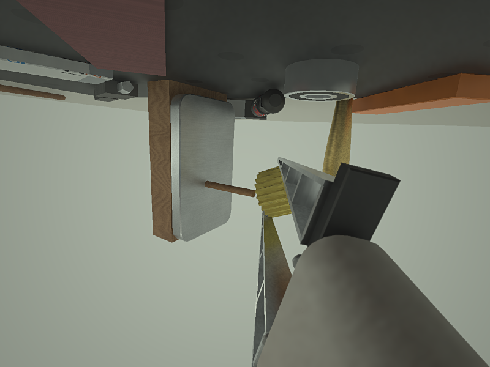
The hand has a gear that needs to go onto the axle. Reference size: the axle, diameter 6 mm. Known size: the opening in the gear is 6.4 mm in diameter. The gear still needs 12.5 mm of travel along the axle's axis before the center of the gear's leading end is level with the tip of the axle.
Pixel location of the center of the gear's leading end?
(267, 194)
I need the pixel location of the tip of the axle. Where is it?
(254, 193)
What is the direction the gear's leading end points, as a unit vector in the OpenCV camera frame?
[-0.82, 0.25, 0.52]
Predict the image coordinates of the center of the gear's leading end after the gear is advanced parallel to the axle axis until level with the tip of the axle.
(253, 191)
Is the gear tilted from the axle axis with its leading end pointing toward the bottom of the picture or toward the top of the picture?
down
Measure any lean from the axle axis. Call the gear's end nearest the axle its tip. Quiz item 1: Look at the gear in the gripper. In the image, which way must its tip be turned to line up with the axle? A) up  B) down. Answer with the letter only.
A
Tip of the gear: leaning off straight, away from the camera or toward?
Away
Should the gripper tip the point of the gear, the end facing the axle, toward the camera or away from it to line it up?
Toward the camera
